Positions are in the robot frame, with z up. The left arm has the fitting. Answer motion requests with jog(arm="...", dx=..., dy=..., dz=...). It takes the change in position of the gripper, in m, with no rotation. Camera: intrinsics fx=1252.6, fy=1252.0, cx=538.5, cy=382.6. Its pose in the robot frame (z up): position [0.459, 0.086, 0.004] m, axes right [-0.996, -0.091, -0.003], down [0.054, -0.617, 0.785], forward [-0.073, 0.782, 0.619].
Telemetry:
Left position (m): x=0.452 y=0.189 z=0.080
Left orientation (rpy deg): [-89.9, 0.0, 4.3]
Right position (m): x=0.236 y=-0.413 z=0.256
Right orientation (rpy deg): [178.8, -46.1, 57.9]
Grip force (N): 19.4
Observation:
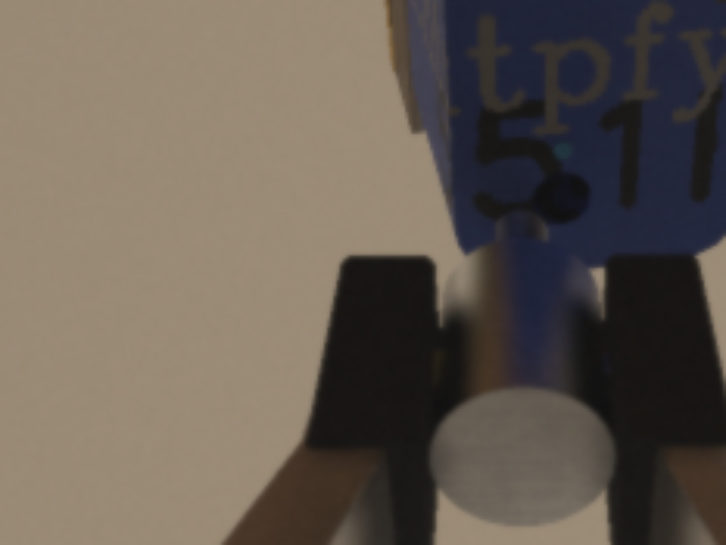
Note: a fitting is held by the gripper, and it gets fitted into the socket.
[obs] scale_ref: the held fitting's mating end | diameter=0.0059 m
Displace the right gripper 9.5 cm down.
jog(arm="right", dx=0.000, dy=0.000, dz=-0.095)
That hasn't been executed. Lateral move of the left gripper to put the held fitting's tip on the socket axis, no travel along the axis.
jog(arm="left", dx=-0.005, dy=0.001, dz=-0.003)
